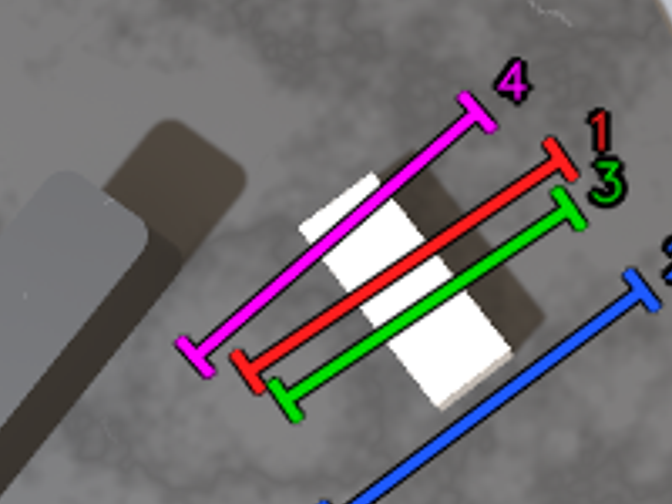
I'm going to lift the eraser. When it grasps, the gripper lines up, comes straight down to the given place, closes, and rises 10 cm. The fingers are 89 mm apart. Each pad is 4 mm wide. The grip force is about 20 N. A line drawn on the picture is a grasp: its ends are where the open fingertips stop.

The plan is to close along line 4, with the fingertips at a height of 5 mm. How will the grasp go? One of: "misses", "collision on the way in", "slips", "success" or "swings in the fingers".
success
